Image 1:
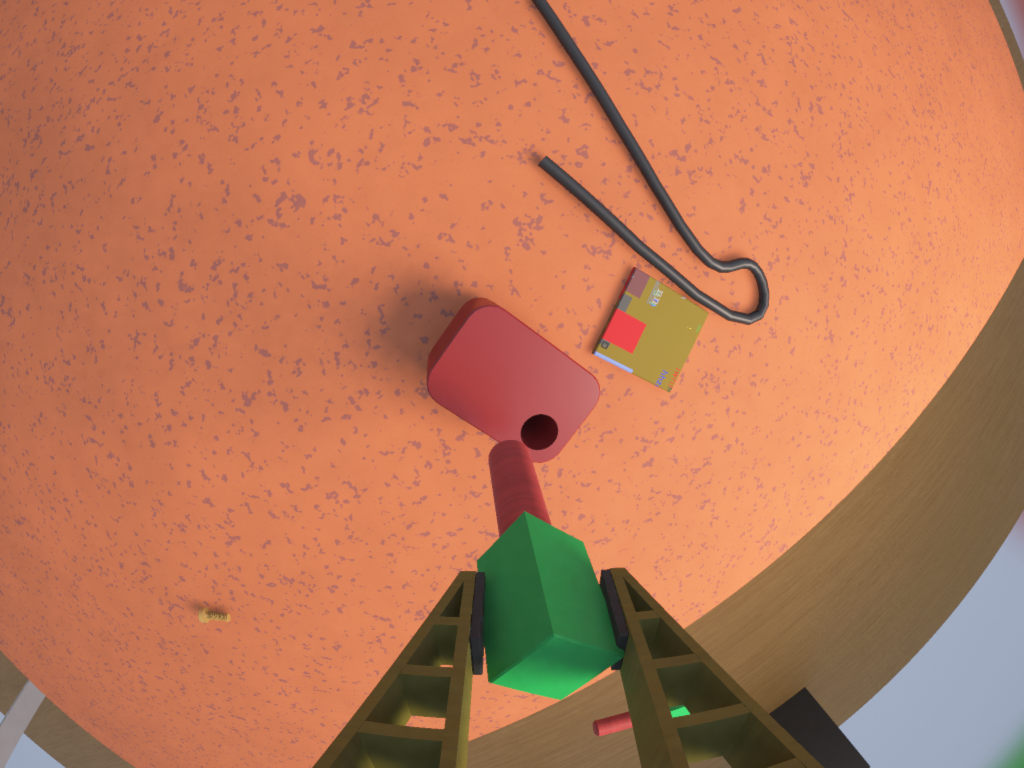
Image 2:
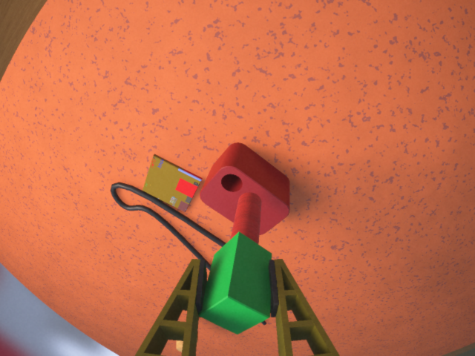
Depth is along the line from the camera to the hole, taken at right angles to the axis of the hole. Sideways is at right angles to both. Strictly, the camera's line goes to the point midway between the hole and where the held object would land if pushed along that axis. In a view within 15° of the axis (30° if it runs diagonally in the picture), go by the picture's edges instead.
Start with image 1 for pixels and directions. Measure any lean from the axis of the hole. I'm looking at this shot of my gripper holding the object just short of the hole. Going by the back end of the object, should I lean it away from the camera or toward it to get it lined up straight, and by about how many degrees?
Toward the camera, 5°

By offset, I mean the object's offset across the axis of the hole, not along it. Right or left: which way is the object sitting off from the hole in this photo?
left

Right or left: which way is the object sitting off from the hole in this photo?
left

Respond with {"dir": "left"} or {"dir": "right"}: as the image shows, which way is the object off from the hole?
{"dir": "left"}

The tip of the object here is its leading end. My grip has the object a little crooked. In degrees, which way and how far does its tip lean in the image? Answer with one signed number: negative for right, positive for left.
-6°
